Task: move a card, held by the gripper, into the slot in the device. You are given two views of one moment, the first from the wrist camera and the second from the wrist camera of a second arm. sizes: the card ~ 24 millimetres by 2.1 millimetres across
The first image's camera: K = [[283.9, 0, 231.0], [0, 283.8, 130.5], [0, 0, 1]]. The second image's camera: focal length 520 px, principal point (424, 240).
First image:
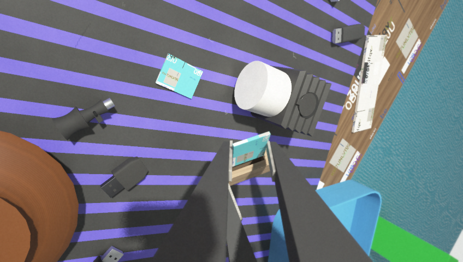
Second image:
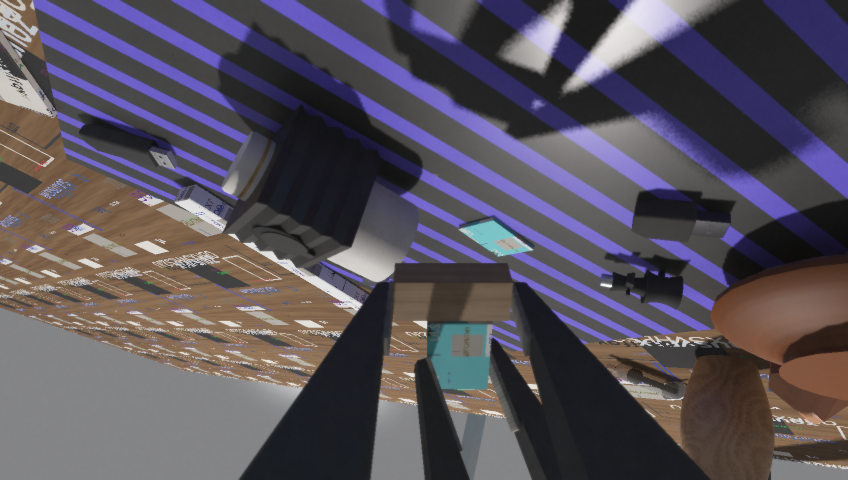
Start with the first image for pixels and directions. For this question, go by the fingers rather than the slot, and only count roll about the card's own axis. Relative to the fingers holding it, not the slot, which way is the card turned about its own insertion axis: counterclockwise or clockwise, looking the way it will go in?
Counterclockwise
